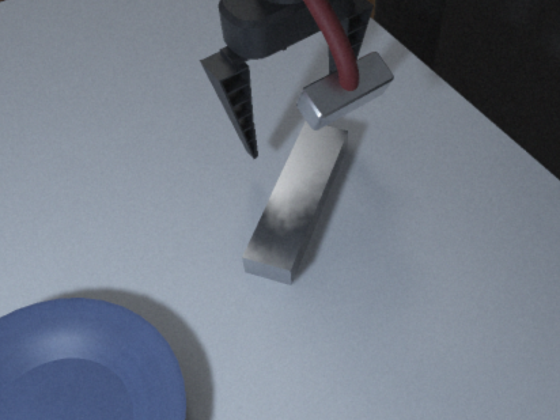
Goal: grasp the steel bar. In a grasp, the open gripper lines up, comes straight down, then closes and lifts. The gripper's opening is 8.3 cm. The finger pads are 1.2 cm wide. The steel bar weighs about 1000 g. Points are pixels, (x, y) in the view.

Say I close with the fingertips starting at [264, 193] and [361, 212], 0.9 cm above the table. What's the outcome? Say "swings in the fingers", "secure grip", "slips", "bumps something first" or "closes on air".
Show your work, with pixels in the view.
Way in: clear.
The fingers overlap it by 1.3 cm from their tips.
Width at the pads: 3.8 cm
Once gripped, the pads press on it head-on.
Weight: about 1000 g
Center of mass: [299, 198], 0.1 cm horizontally from the middle of where it's gripped
The pads can hold that.
Answer: secure grip
